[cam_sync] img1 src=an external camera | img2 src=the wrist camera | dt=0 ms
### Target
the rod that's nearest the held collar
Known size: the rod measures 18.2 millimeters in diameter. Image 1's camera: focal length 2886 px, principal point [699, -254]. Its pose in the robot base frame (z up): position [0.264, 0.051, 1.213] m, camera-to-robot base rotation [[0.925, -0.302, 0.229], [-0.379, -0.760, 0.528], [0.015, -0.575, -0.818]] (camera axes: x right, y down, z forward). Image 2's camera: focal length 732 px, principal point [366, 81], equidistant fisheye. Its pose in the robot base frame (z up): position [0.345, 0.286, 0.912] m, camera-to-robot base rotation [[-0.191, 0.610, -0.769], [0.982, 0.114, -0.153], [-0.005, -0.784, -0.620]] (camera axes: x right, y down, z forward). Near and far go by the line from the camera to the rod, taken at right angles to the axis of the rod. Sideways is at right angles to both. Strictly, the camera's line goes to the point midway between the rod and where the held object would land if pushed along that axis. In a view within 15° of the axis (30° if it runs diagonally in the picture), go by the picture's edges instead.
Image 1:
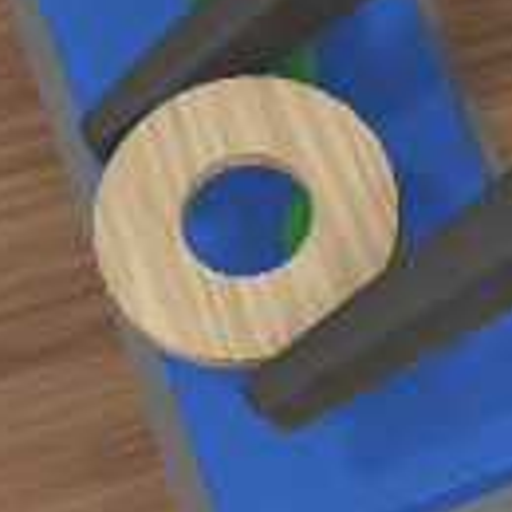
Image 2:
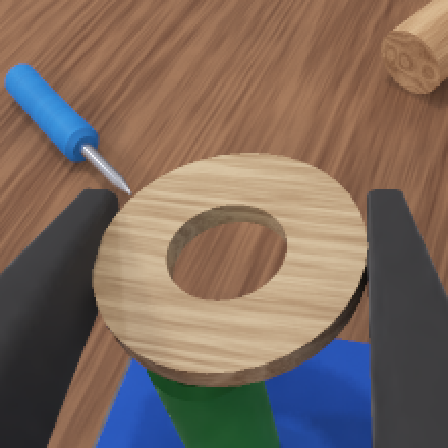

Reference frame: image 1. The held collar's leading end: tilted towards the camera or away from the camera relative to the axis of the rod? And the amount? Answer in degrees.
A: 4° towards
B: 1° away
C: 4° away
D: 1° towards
C
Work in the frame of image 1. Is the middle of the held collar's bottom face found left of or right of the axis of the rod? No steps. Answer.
Left
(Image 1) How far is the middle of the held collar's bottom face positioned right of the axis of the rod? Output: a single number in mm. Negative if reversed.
-14
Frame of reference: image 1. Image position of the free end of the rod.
[341, 221]
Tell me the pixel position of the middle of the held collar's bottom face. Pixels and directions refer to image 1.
[248, 225]
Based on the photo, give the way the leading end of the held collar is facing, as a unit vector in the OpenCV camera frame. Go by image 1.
[-0.05, 0.52, 0.85]
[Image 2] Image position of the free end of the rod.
[197, 346]
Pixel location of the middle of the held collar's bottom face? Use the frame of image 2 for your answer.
[231, 267]
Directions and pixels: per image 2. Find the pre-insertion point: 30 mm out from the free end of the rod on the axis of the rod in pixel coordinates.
[156, 224]
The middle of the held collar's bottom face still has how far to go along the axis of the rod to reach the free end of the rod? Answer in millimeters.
4 mm
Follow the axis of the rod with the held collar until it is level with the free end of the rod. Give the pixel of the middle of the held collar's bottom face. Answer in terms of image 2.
[235, 283]
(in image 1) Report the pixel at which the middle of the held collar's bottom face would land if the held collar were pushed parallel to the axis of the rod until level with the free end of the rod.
[252, 238]
